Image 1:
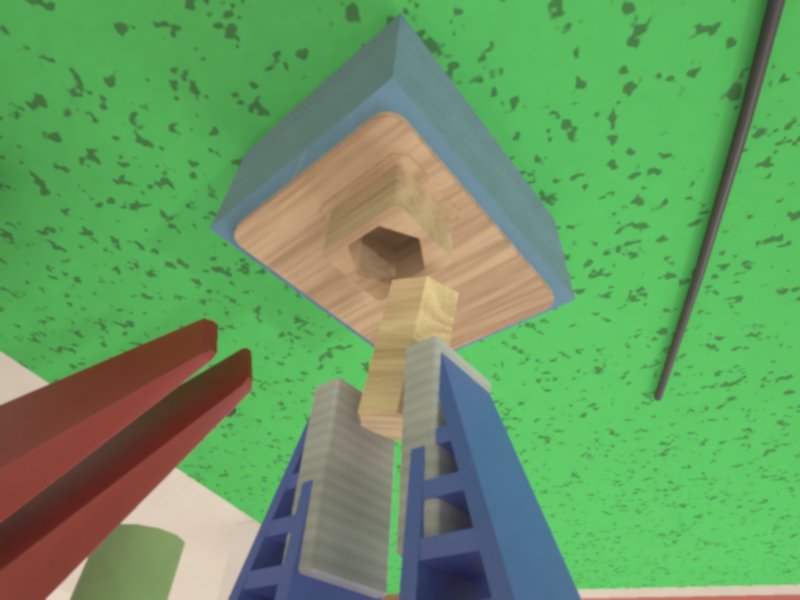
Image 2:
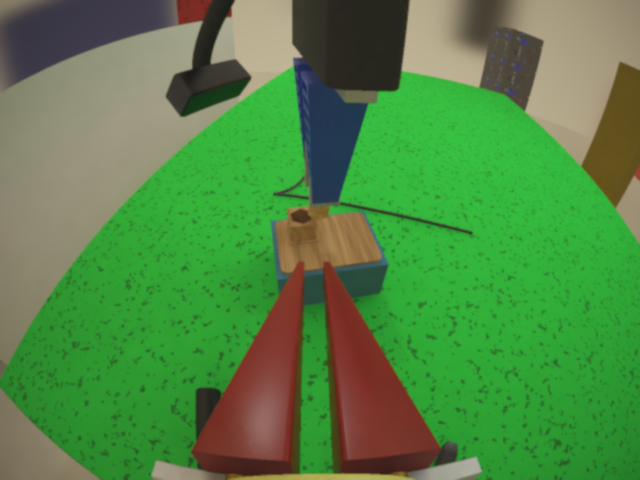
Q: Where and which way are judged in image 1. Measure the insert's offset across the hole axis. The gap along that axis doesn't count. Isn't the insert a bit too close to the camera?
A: No
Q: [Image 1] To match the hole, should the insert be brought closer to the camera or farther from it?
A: Closer
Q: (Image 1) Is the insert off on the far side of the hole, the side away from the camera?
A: Yes
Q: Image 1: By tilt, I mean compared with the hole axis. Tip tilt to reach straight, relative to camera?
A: 11° away from the camera.
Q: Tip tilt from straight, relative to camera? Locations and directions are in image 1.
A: 11° toward the camera.
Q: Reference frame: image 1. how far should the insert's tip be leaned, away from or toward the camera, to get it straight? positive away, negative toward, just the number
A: +11°
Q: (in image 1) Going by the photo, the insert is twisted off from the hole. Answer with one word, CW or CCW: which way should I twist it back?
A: CCW
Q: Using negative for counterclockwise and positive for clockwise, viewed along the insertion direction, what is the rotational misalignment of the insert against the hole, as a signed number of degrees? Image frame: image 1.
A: +13°
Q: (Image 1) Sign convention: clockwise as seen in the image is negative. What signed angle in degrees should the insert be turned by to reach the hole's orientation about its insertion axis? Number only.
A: 13
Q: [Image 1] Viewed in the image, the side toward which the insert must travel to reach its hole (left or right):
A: Left
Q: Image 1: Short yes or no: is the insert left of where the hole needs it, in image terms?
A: No
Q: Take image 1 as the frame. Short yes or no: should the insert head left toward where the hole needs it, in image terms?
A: Yes
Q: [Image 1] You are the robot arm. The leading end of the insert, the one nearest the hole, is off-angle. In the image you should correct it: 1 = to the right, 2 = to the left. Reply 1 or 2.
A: 2
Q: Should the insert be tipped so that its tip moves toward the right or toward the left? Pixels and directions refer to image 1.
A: Its tip should move toward the left.
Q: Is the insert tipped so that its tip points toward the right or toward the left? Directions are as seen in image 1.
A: Its tip points toward the right.
